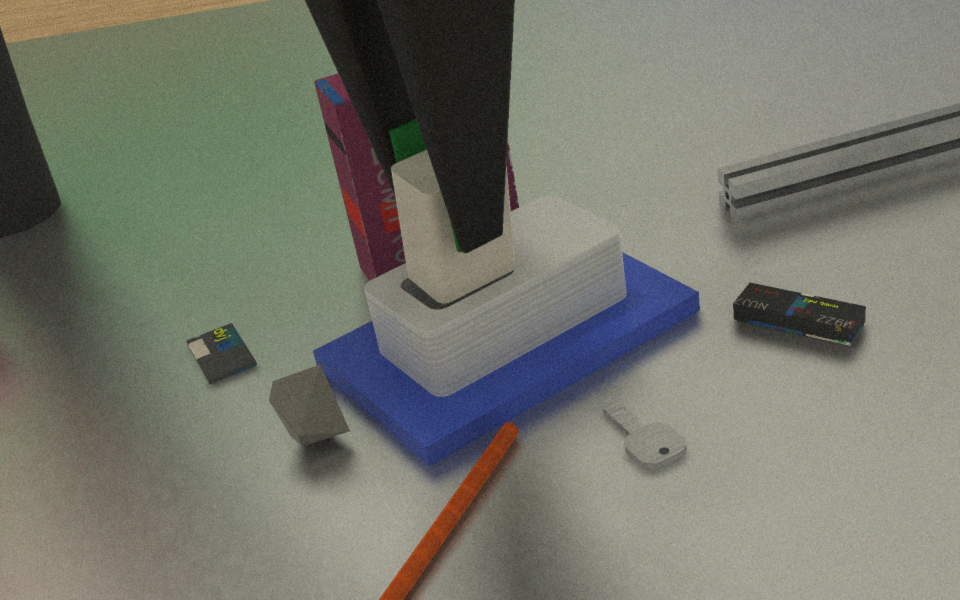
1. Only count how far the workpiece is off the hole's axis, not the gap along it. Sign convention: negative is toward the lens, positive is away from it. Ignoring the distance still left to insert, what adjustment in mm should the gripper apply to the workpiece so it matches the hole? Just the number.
-1.4
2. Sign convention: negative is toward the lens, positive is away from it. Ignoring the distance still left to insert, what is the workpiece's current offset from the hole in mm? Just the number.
1.4
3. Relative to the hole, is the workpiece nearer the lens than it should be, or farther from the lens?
Farther
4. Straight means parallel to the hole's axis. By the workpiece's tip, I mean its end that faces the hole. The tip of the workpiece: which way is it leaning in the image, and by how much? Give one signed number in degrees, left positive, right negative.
3°
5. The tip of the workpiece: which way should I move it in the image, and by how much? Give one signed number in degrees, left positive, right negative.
-3°
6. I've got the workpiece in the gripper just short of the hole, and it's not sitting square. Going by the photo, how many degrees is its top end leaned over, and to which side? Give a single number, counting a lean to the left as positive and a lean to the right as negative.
-3°
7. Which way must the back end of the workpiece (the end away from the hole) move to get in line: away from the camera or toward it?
Away from the camera
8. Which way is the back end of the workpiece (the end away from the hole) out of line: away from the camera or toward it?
Toward it
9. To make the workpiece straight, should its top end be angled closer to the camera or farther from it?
It should be angled farther from the camera.
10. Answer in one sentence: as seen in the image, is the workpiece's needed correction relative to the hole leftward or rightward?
Its needed correction is leftward.
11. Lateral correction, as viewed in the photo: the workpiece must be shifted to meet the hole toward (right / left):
Left
